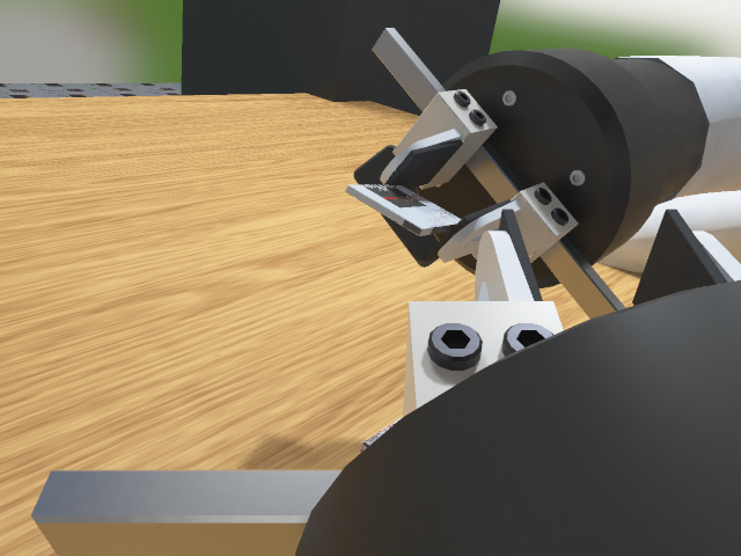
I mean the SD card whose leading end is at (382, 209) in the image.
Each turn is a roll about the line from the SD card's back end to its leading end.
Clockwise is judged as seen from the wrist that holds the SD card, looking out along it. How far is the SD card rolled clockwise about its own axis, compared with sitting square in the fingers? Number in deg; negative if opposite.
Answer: +22
